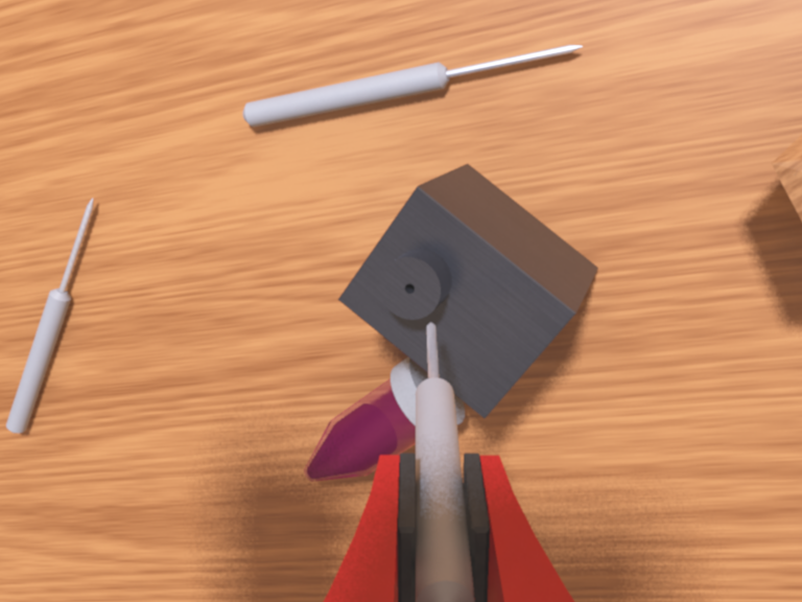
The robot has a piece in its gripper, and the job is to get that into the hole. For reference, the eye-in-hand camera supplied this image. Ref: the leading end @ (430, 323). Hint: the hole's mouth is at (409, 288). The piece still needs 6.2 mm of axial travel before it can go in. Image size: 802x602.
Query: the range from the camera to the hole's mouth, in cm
19.1 cm
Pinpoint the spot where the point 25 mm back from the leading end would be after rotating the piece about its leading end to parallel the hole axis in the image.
(393, 359)
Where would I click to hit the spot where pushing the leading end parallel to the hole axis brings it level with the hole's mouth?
(438, 315)
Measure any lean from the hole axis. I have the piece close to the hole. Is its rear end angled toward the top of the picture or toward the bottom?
Bottom
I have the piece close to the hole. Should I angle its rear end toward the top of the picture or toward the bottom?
Top
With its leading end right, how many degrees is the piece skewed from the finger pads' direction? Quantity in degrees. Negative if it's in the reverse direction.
0
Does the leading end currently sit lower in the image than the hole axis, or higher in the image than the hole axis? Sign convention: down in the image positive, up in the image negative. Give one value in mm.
5.5
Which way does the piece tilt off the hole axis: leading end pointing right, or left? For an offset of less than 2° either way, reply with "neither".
left
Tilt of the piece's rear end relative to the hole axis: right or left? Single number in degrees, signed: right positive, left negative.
17
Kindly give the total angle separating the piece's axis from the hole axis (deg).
18
